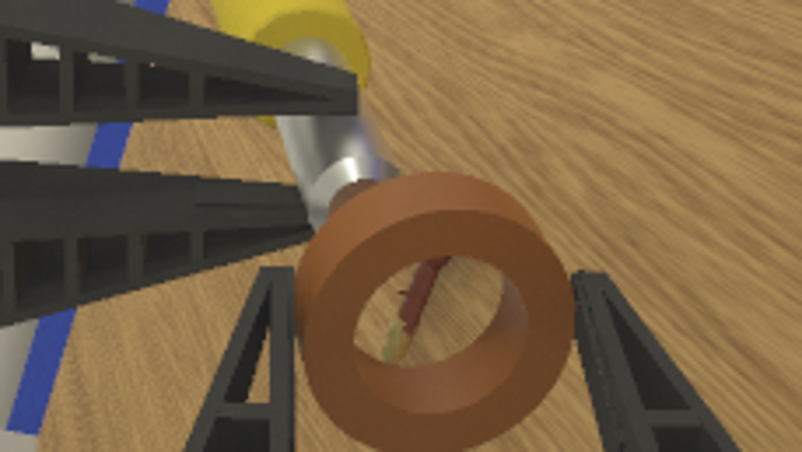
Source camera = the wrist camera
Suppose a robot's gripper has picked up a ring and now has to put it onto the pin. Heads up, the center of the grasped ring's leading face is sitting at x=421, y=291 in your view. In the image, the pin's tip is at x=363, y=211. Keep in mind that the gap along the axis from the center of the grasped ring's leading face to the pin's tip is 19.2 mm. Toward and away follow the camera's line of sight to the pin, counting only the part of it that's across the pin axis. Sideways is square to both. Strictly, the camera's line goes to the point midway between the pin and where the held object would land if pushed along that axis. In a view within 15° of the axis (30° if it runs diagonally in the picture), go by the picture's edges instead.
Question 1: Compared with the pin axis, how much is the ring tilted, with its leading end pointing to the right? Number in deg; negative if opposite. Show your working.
Leading end at x=421, y=291
10 mm back along its center line: x=447, y=349
If it were straight, that would be at x=447, y=349
The difference has a component of 0.1 px to the right
At about 9.71 px/mm, that's 0.1 / 9.71 = 0.0 mm
Its rear end leans asin(0.0 / 10) = 0° that way
Final answer: 0
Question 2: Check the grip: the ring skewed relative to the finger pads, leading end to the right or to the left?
left
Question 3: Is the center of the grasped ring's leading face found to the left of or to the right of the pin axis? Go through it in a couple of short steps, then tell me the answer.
Leading end at x=421, y=291, pin at x=363, y=211
Gap along the axis ≈ 19.2 mm
Pushed straight on, it lands at x=380, y=199
Its miss has a component of 20.7 px to the right
Scale that way ≈ 8.08 px/mm
Offset = 20.7 / 8.08 = 2.6 mm
Final answer: right
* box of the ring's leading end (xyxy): [291, 170, 548, 407]
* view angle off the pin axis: 34°
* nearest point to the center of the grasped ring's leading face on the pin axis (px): x=402, y=305
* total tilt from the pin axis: 0°
